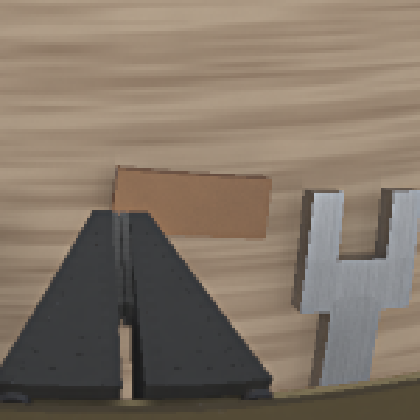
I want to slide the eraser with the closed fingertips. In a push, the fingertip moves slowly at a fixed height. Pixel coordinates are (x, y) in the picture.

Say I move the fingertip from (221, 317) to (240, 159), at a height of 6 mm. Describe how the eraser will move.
It slides, and turns counterclockwise by about 50° (seen from above).
